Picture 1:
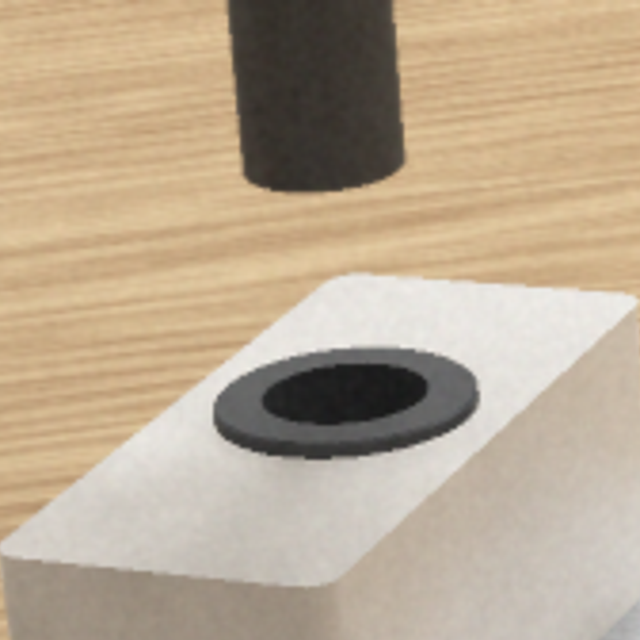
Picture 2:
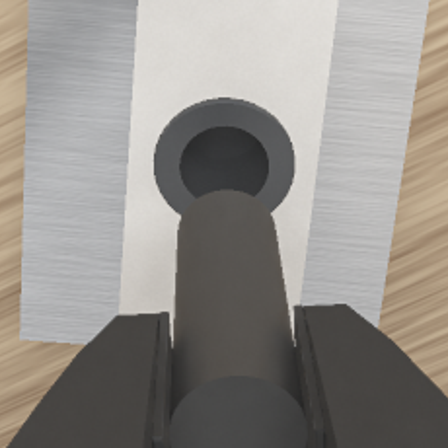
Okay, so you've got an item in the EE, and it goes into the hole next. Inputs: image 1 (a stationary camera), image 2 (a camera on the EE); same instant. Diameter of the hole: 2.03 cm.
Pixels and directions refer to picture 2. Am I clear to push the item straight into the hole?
Yes. It's lined up and straight, so push it straight in.

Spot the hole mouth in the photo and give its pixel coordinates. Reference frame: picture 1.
(345, 393)

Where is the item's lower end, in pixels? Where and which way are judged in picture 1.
(324, 166)

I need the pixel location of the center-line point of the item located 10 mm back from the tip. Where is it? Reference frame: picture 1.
(317, 82)

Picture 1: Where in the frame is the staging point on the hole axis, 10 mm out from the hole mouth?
(338, 313)

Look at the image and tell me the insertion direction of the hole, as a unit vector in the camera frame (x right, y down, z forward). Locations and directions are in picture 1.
[0.09, 0.87, 0.49]

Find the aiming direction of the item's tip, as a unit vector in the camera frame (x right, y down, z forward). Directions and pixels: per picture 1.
[0.08, 0.87, 0.49]

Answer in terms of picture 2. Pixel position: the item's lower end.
(226, 234)

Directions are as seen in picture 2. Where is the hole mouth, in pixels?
(224, 167)

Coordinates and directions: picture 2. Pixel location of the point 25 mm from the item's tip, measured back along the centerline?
(231, 317)

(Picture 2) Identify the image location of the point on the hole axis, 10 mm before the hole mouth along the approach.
(225, 189)

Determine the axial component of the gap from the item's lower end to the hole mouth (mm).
27.9

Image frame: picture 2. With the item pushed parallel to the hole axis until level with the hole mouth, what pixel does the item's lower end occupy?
(223, 166)

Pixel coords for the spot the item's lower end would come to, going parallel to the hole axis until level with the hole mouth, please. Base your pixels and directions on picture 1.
(344, 392)

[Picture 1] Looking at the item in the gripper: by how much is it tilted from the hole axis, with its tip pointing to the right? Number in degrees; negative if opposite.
0
